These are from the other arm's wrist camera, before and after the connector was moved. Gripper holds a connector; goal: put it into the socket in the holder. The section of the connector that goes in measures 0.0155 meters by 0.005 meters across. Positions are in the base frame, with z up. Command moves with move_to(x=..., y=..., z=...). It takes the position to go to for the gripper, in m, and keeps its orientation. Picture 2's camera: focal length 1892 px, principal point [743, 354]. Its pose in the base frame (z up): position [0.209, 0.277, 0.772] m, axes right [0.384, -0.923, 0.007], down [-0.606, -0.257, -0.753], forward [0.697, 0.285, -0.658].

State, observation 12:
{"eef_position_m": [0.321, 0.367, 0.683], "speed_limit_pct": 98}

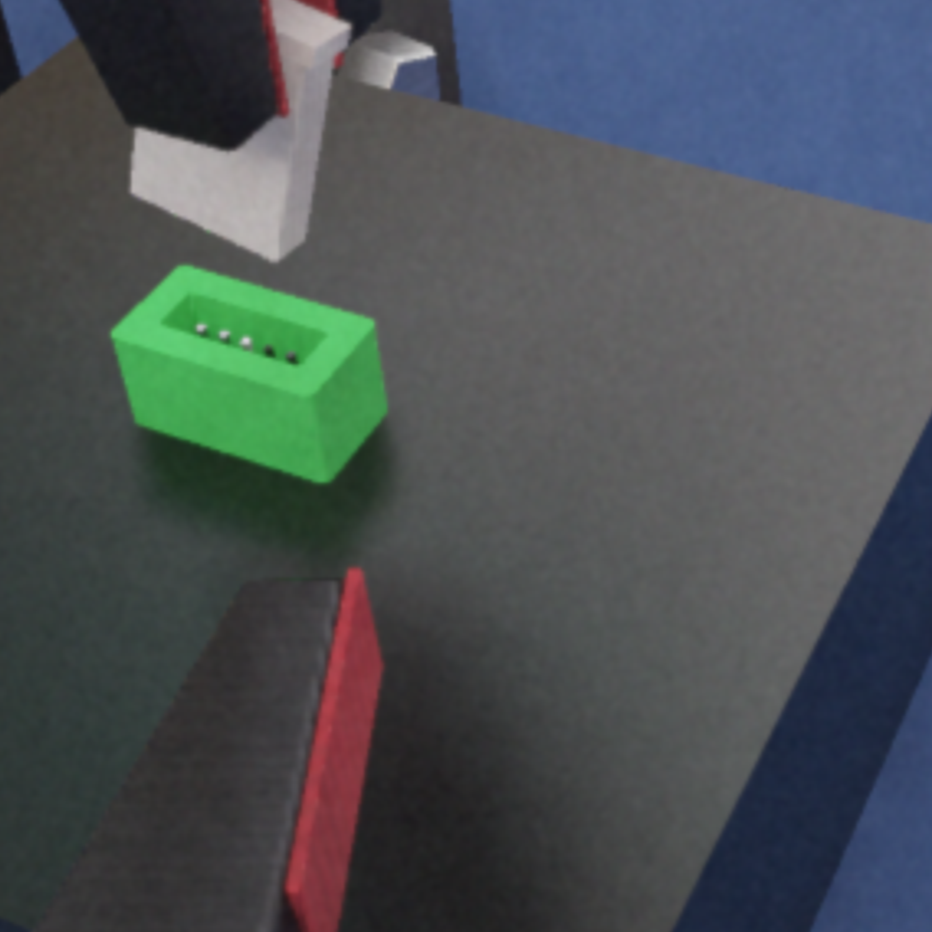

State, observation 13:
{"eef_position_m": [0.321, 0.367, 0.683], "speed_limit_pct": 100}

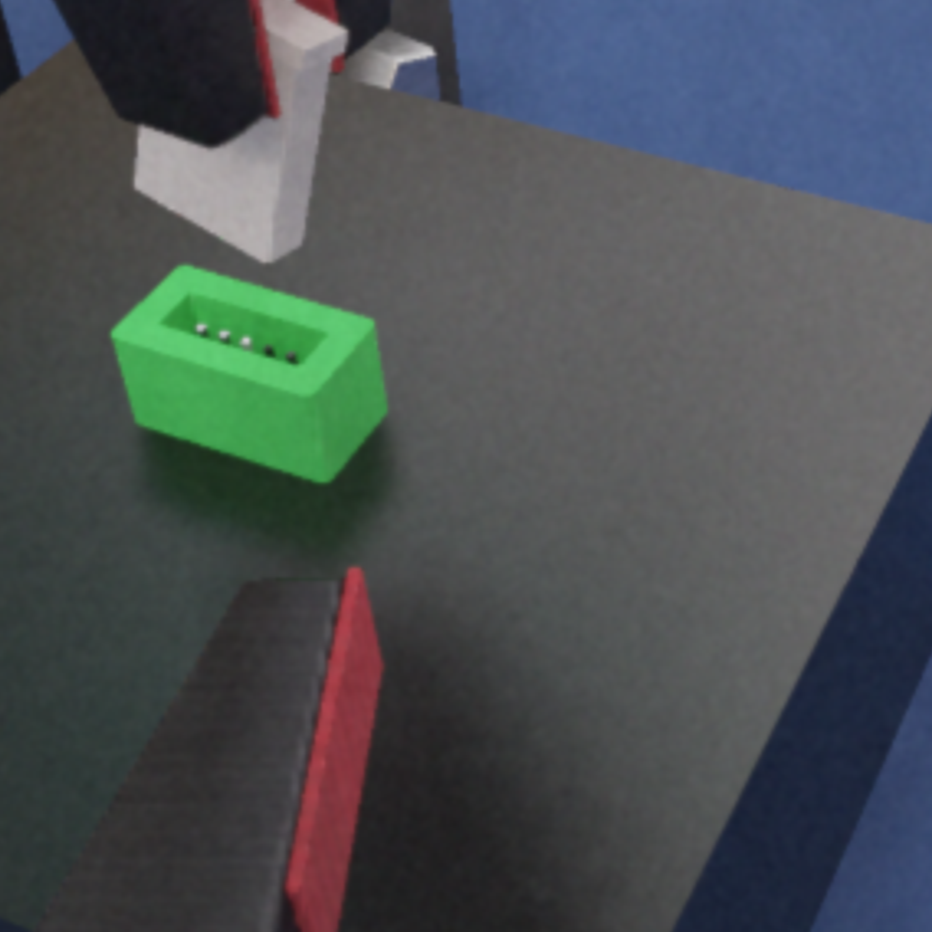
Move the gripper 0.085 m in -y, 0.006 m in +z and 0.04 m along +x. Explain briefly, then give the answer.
Now at [0.321, 0.367, 0.683]
Move by [0.040, -0.085, 0.006]
x: 0.321 + 0.040 = 0.361
y: 0.367 - 0.085 = 0.282
z: 0.683 + 0.006 = 0.689
Final answer: move_to(x=0.361, y=0.282, z=0.689)
